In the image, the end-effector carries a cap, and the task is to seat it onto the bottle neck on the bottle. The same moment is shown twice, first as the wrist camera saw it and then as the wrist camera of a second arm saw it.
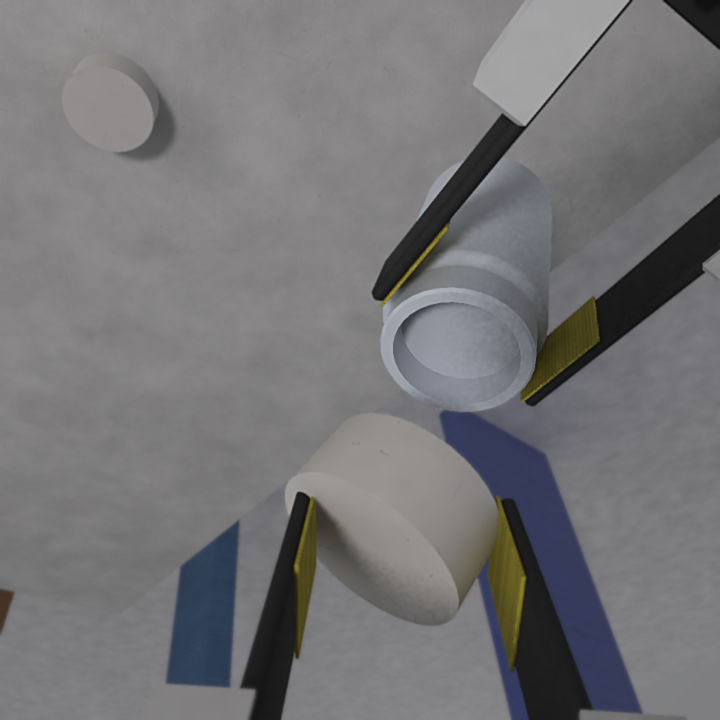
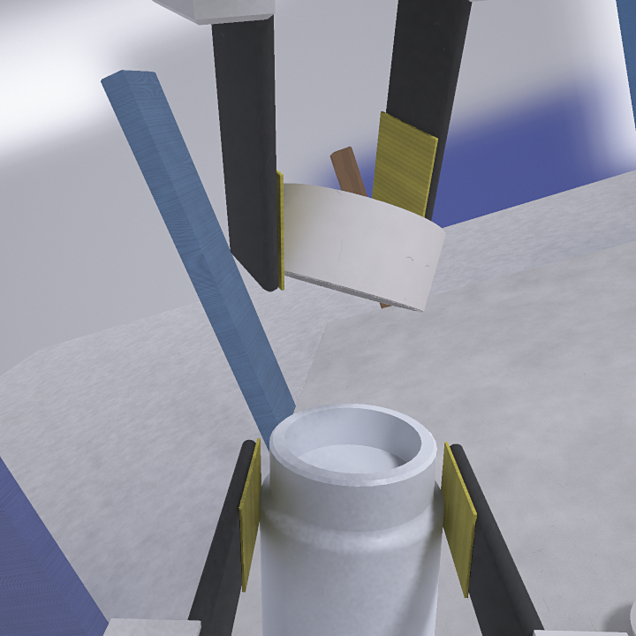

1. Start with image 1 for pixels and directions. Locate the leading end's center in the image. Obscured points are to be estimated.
x=412, y=487

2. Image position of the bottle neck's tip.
x=455, y=356

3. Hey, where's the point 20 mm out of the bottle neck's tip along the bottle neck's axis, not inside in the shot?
x=444, y=405

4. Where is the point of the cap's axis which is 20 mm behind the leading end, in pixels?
x=366, y=549

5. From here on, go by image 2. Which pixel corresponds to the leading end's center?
x=337, y=288

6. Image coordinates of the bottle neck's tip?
x=352, y=436

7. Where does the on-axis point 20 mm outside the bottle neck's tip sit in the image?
x=354, y=361

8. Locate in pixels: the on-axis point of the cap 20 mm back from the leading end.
x=358, y=215

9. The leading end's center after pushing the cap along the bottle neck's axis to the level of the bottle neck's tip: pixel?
x=335, y=411

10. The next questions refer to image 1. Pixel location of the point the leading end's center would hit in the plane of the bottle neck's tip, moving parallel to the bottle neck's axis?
x=435, y=393

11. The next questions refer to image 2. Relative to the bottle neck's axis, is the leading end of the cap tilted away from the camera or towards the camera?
towards

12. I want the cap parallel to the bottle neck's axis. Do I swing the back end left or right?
left

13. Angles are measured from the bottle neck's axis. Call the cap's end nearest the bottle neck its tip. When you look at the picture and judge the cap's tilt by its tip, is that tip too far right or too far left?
The tip is too far left.

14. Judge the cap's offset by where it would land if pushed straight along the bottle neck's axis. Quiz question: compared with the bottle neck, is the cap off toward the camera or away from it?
Away from it

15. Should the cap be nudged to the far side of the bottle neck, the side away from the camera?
No

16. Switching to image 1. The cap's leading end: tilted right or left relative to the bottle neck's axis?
right

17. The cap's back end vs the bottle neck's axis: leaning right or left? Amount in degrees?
left, 19°
